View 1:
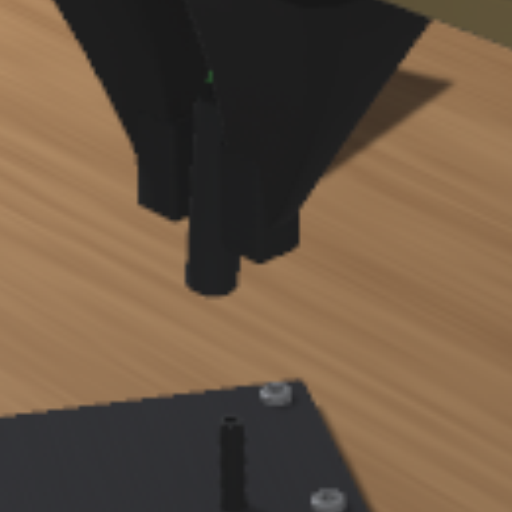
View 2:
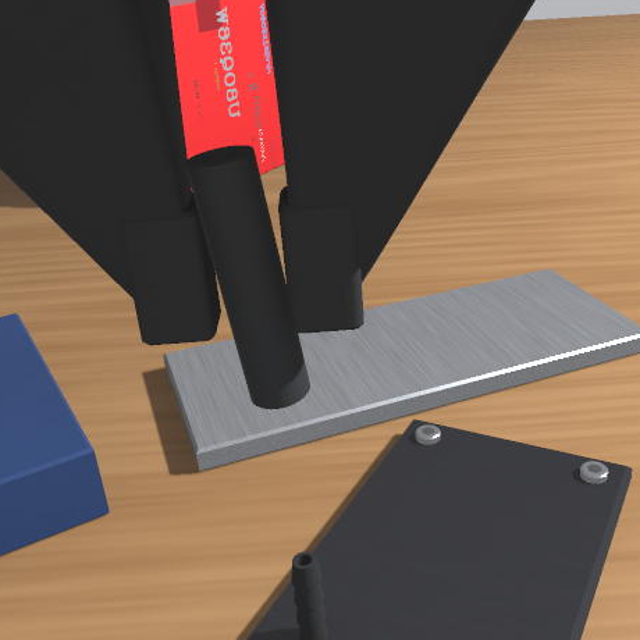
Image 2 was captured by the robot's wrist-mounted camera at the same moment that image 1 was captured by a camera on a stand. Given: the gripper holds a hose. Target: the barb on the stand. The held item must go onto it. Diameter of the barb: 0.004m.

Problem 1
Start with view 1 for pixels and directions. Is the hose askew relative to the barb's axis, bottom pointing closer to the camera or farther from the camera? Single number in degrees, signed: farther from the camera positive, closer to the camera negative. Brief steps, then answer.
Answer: If it were straight, the hose would be seen about 62° from end-on
It's seen about 57° from end-on
Its top leans 62 - 57 = 5° closer to the camera, so its bottom points farther from the camera
Final answer: 5
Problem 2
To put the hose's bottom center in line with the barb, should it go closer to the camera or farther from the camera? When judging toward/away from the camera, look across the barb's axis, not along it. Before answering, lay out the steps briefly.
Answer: View 1: bottom at (211, 283), barb at (231, 420)
View 2: bottom at (281, 393), barb at (304, 559)
Let g be the gap along the axis, d the offset away from view 1's camera, and s the offset to the right in view 1
s ≈ -2.2 mm
In view 1 it looks 18.4 mm out along the axis: 0.86 g + 0.51 d = 18.4
In view 2 it looks 19.5 mm out along the axis: 0.74 g - 0.5 d - 0.46 s = 19.5
Solving: g = 23.1 mm, d = -2.8 mm
Final answer: farther
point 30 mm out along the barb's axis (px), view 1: (226, 228)
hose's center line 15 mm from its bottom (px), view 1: (217, 189)
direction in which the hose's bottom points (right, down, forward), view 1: [-0.03, 0.91, 0.41]
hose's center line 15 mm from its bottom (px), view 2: (252, 282)
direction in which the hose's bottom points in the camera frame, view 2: [0.16, 0.88, 0.44]
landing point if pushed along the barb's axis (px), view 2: (299, 541)
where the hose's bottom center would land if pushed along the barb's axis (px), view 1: (215, 431)
